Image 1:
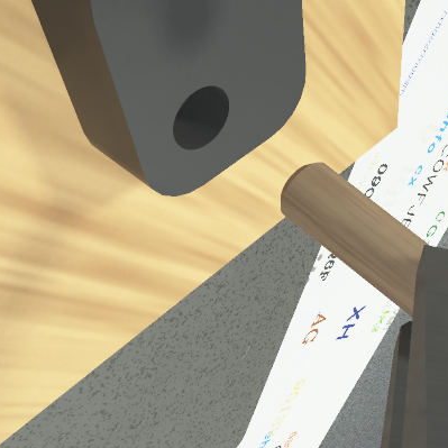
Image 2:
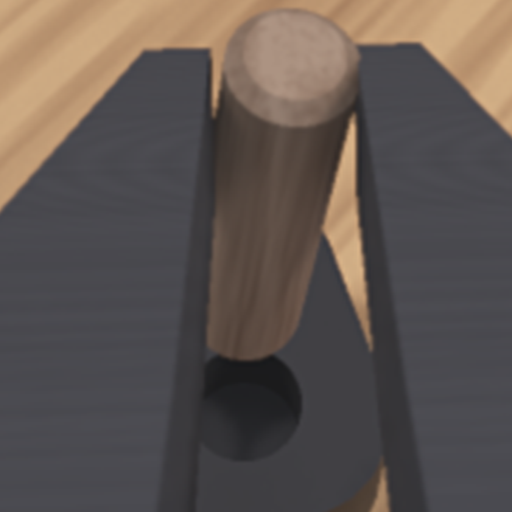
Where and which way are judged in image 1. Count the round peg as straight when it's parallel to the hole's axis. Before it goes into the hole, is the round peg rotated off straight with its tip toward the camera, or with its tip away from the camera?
It's rotated with its tip toward the camera.
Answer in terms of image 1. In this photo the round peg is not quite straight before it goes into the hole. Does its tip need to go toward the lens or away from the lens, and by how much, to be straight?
Away from the lens, 3.3°
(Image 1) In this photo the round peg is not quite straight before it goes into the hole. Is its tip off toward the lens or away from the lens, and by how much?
Toward the lens, 3.3°
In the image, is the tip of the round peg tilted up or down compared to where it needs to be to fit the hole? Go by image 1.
up
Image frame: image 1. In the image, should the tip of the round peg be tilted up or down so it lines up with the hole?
down
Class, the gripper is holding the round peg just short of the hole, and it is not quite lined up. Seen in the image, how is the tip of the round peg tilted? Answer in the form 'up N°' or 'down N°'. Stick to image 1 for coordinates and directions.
up 3.3°
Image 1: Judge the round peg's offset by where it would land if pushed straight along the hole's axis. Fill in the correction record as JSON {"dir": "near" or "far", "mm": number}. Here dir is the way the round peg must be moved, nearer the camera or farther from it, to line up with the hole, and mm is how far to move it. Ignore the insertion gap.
{"dir": "far", "mm": 0.7}
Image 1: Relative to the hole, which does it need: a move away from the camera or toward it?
away
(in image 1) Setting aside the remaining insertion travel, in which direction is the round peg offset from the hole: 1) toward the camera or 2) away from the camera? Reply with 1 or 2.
1
